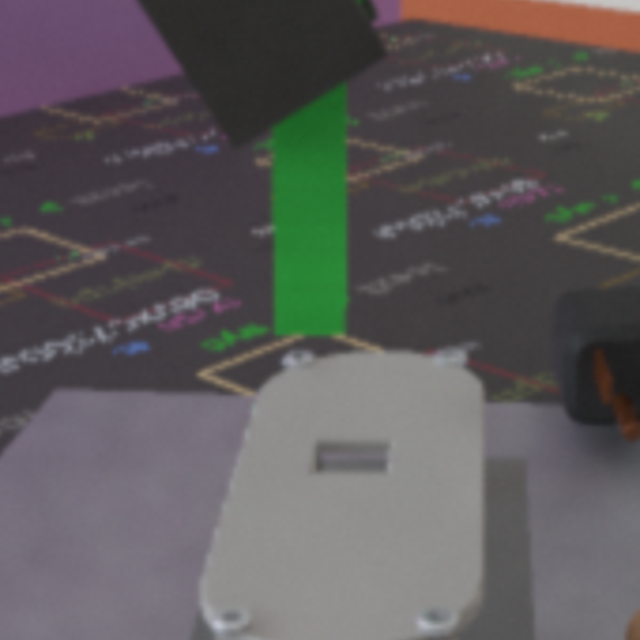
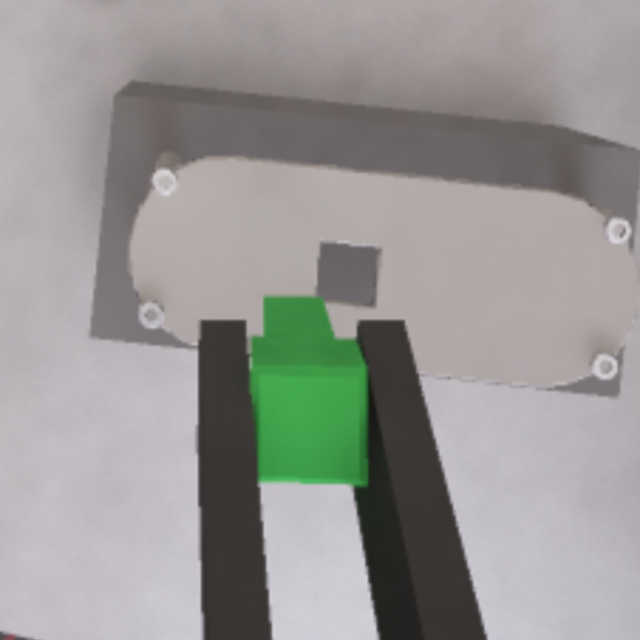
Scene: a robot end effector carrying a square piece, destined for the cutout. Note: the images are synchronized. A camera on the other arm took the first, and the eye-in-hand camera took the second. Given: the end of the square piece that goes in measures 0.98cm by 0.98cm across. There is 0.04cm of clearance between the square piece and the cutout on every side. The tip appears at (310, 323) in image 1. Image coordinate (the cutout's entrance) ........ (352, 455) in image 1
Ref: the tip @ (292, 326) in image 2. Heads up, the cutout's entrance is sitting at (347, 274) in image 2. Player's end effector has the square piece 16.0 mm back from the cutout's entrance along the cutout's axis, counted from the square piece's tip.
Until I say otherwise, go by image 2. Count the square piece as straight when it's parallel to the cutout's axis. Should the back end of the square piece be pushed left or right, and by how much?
Right, 2°
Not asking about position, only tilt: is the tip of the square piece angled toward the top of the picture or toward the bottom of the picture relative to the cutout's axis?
down
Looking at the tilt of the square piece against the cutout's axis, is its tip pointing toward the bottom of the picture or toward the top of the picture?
down
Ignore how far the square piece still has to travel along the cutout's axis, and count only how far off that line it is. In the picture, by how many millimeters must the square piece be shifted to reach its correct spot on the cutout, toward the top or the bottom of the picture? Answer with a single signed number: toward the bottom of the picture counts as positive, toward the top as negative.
-5.0 mm
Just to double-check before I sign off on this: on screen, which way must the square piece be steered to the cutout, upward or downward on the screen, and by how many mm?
Upward, 5.0 mm
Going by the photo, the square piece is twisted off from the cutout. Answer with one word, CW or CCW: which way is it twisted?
CCW
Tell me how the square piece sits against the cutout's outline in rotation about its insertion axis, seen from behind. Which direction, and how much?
Counterclockwise, 6 degrees
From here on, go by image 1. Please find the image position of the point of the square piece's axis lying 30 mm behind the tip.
(308, 109)
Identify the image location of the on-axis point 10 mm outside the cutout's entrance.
(348, 390)
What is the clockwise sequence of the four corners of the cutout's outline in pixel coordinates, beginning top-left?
(318, 440), (391, 439), (387, 471), (311, 472)
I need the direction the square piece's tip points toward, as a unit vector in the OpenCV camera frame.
[-0.01, 0.89, 0.45]
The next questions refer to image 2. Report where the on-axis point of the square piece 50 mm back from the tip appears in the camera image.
(308, 422)
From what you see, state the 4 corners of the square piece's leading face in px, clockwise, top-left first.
(263, 295), (322, 296), (322, 357), (263, 355)
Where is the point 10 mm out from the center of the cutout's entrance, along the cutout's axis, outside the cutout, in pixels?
(355, 287)
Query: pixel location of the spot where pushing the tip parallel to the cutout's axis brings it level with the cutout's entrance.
(285, 301)
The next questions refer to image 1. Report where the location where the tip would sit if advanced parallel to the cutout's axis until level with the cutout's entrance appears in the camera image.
(316, 425)
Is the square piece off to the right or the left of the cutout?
It's off to the left.
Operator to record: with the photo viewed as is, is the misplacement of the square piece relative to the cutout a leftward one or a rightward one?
Leftward
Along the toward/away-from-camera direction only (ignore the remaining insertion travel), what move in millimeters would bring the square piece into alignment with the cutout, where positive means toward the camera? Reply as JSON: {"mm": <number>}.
{"mm": 11.1}
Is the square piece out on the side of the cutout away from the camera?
Yes
